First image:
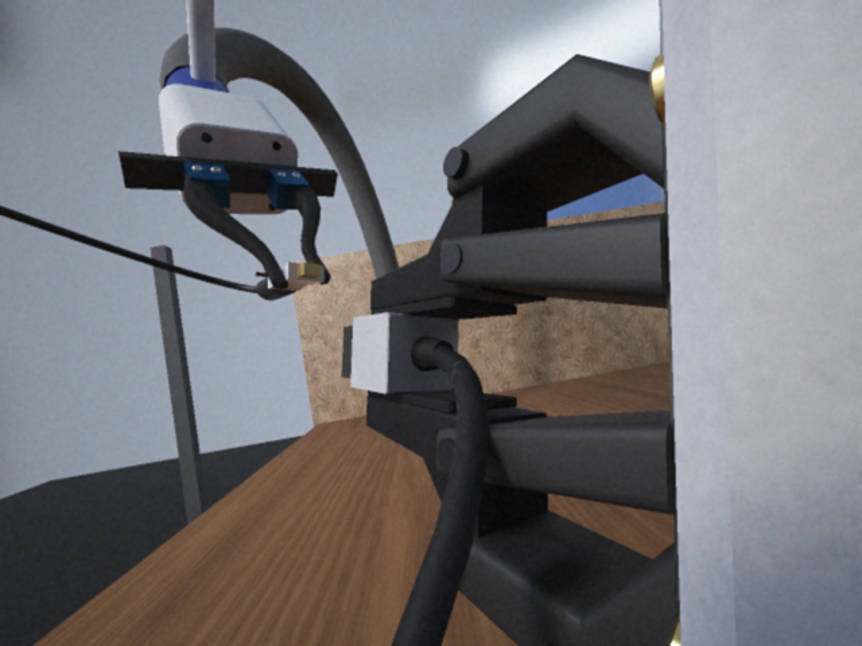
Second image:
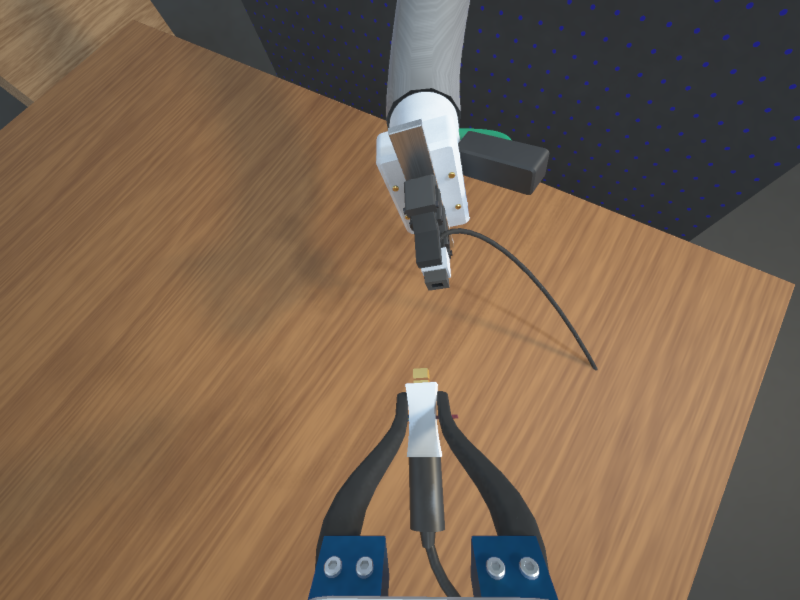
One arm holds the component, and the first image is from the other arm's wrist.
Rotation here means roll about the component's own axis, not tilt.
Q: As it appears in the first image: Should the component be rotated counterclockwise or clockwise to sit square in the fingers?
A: Counterclockwise
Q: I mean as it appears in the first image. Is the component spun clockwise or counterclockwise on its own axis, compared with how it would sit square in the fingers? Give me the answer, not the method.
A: Clockwise
